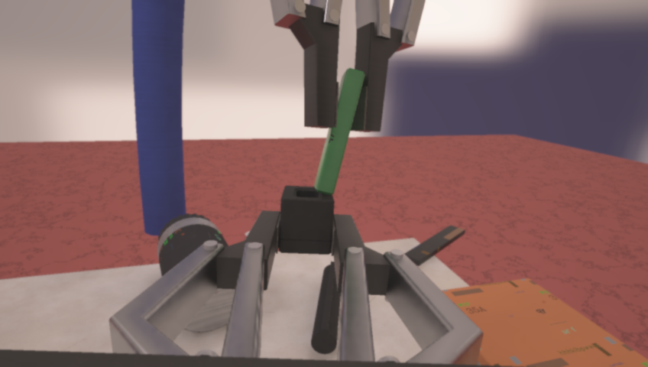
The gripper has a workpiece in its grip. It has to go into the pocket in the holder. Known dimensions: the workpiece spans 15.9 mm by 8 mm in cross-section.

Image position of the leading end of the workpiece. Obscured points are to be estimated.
x=323, y=191
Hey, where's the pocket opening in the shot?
x=307, y=192
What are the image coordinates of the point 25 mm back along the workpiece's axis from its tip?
x=336, y=137
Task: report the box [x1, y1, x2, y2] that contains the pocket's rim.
[295, 188, 319, 197]
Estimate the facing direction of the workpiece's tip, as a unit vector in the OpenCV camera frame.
[-0.25, 0.97, 0.07]
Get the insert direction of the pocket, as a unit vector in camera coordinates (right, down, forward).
[-0.06, 0.98, 0.18]
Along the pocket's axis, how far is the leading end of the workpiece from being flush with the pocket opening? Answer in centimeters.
0.13 cm
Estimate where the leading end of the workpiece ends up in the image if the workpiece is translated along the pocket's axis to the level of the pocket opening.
x=322, y=194
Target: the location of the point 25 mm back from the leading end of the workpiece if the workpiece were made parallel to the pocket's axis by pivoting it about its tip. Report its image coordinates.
x=326, y=136
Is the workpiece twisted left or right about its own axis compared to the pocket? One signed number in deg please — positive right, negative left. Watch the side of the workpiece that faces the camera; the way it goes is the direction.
+2
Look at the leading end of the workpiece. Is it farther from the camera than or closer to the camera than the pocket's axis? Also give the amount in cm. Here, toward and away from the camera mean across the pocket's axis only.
Hard to tell from this view: probably between 1.00 cm closer and 0.00 cm. I'd look again from closer, or from another side.
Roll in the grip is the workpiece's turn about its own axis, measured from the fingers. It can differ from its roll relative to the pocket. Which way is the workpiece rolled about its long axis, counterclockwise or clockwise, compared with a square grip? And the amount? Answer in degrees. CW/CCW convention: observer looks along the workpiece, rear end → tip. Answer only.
24° clockwise
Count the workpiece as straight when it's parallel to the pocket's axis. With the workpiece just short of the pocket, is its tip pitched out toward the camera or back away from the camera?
Out toward the camera
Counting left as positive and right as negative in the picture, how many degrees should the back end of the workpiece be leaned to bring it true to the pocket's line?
11°
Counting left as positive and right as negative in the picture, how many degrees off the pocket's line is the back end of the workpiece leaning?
-11°
